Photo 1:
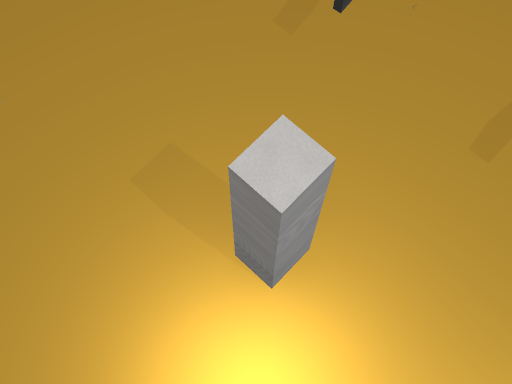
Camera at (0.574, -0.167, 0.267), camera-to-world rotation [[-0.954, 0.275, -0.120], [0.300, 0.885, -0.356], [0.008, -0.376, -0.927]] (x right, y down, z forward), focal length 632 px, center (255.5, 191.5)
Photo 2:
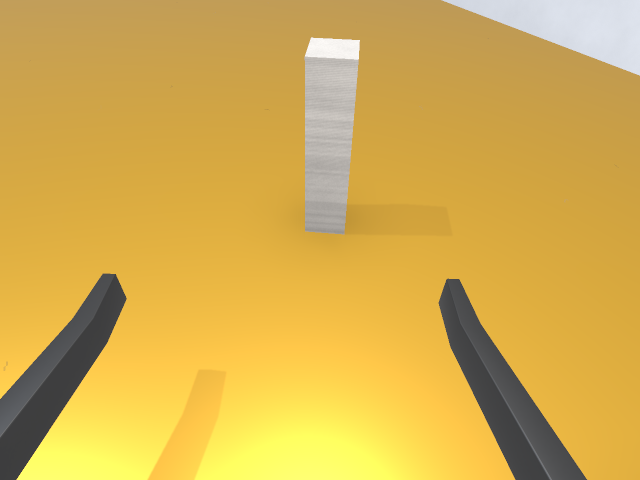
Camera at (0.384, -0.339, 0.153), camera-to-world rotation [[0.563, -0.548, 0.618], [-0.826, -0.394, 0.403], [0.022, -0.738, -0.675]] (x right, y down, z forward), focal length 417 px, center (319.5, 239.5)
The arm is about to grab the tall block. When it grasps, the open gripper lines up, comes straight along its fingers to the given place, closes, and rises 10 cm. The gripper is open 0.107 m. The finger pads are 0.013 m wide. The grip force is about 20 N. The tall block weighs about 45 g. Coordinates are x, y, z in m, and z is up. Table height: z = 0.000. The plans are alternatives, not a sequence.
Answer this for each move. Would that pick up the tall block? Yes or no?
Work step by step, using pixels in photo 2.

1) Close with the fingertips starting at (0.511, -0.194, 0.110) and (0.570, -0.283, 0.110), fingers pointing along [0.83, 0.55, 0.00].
Open fingertips: (195, 2) and (463, 10)
Their height above the table: 0.110 m
Way in: clear.
Between the pads: nothing. They close 0.009 m to the side of it.
Answer: No

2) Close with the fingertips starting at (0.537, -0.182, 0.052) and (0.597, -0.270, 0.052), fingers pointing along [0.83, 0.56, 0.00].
Open fingertips: (233, 109) and (430, 113)
Their height above the table: 0.052 m
Way in: clear.
The fingers overlap it by 0.042 m from their tips.
Width at the pads: 0.021 m
Once gripped, the pads press on it about 10° from head-on.
Weight: about 45 g
Center of mass: (329, 146)
The pads can hold that.
Answer: Yes
